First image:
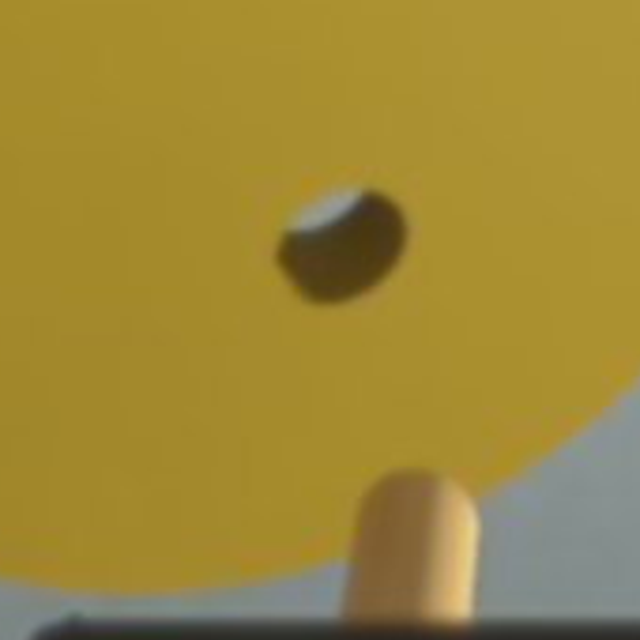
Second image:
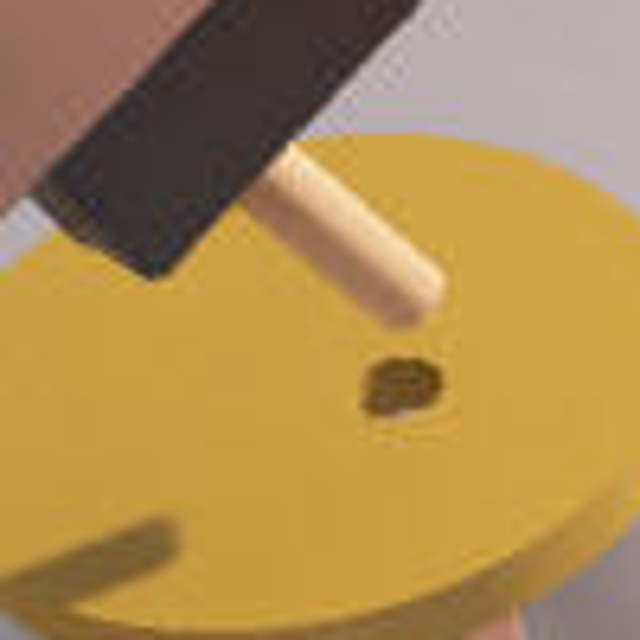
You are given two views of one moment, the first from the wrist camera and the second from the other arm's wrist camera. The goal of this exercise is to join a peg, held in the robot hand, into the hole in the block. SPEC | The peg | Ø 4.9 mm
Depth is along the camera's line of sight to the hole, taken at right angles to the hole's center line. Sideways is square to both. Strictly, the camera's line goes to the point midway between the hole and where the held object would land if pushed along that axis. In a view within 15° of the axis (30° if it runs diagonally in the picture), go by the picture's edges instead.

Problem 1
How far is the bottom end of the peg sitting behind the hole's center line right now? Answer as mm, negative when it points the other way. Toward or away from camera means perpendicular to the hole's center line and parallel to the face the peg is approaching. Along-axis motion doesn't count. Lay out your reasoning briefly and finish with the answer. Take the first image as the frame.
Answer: The first image: tip at [417, 514], hole at [341, 247]
The second image: tip at [418, 304], hole at [397, 387]
Let g be the gap along the axis, d the offset away from the first image's camera, and s the offset to the right in the first image
s ≈ -1.5 mm
In the first image it looks 10.6 mm out along the axis: 0.71 g + 0.7 d + 0.01 s = 10.6
In the second image it looks 4.7 mm out along the axis: 0.76 g - 0.43 d + 0.49 s = 4.7
Solving: g = 10.0 mm, d = 5.0 mm
So: +5.0
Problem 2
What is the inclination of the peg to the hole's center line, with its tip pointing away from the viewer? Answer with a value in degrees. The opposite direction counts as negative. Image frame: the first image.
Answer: +22
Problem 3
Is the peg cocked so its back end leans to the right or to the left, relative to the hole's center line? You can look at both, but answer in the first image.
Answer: left
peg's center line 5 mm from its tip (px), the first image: [406, 593]
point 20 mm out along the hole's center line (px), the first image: [507, 621]
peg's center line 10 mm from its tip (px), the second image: [308, 212]
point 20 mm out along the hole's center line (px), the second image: [325, 147]
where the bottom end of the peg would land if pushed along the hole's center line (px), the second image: [450, 419]
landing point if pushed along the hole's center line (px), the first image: [343, 340]
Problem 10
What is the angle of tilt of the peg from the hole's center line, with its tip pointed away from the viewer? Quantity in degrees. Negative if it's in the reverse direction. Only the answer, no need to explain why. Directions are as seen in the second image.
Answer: 0
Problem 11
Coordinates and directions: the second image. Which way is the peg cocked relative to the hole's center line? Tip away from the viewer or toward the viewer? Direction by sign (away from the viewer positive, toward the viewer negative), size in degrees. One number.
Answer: 0
